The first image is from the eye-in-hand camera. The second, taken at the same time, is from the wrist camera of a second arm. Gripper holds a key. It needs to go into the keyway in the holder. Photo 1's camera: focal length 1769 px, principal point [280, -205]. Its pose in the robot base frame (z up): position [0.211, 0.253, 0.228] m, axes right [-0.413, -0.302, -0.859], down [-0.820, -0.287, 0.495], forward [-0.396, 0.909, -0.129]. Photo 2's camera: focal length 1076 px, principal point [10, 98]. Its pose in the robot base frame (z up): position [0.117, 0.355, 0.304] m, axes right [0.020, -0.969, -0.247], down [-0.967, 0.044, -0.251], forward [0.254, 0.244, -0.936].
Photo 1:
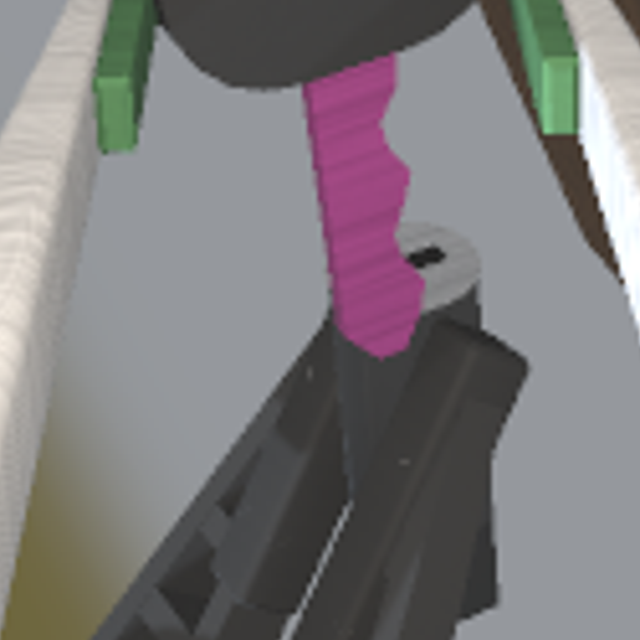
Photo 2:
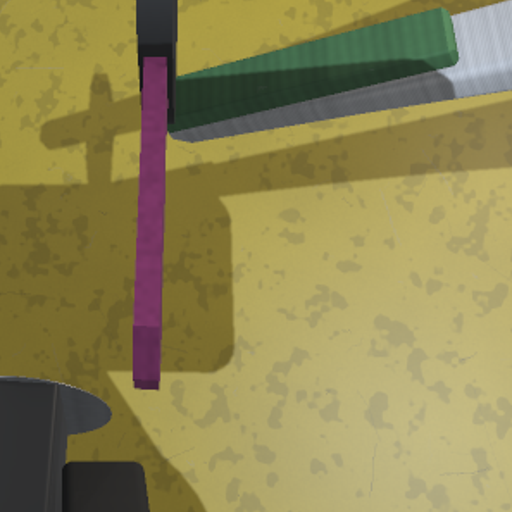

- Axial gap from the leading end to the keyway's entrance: 0.2 mm
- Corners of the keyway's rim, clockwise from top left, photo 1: [353, 274], [435, 244], [450, 258], [366, 288]
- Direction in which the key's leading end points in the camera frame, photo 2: [-0.10, 0.85, -0.52]
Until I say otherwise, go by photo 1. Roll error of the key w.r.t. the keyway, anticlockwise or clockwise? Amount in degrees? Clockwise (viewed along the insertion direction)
Clockwise, 2 deg
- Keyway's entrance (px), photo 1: [401, 266]
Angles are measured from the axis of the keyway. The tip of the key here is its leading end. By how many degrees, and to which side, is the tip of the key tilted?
2° to the right
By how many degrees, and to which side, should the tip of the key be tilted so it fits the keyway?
2° to the left
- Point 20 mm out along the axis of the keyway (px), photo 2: [46, 183]
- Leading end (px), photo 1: [388, 347]
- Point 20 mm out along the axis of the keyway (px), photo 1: [384, 54]
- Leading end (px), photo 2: [146, 384]
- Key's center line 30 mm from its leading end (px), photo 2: [157, 40]
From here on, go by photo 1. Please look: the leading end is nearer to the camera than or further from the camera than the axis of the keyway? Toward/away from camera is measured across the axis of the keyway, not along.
Nearer
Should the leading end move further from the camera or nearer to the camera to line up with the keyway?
Further
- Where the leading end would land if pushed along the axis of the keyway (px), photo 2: [146, 387]
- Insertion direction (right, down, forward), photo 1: [0.09, 0.94, 0.33]
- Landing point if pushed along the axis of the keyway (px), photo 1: [388, 349]
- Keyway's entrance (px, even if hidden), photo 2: [24, 407]
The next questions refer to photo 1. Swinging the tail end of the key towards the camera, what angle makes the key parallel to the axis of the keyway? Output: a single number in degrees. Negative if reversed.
-1
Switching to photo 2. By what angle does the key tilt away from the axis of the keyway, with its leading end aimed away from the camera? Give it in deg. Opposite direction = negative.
3
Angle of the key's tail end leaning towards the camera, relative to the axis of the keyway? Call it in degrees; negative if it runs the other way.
3
